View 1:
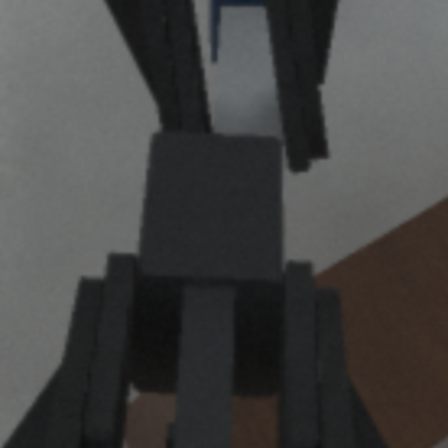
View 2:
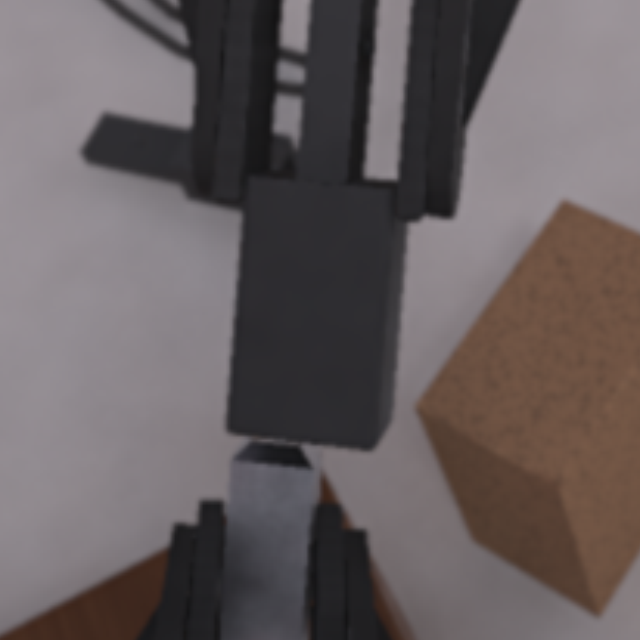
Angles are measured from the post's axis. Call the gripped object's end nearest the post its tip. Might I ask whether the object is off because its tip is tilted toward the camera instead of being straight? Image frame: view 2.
Yes
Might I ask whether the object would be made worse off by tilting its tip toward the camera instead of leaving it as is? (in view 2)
Yes
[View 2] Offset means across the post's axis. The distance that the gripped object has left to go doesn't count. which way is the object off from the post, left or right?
right
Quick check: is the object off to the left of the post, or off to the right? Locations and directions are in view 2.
It's off to the right.
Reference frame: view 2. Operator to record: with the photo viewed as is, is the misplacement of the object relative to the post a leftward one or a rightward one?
Rightward
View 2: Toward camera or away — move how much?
4.6 mm away from the camera.
